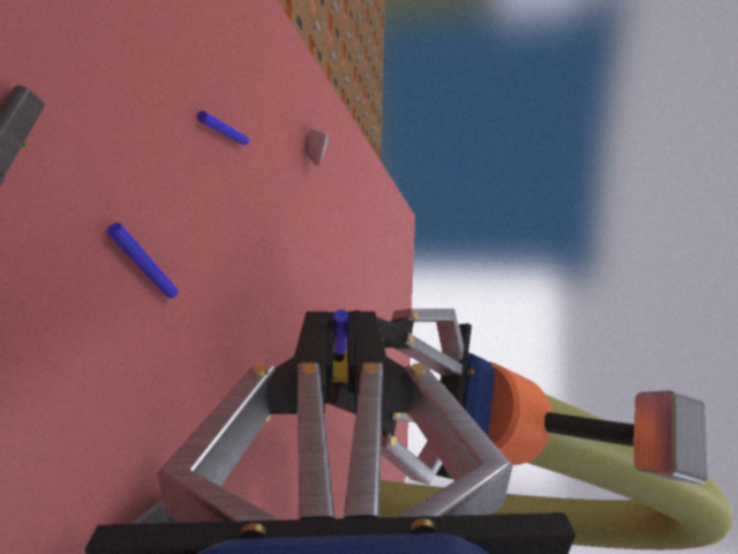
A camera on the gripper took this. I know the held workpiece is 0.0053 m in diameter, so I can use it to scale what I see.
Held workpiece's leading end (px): (340,348)
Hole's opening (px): (338,356)
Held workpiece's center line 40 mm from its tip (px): (340,315)
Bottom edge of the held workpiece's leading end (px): (340,354)
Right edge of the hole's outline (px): (344,356)
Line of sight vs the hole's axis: 11°
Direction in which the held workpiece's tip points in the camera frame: [-0.06, 0.45, 0.89]
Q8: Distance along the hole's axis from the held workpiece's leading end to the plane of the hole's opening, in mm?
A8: Unclear when looking along the axis: probably 22 to 47 mm. A look from the side would help.
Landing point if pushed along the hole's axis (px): (340,360)
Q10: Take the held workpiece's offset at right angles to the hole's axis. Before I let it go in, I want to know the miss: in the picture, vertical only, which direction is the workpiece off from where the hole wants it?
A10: Down
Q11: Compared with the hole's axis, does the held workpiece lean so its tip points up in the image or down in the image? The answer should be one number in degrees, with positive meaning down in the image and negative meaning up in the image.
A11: 6
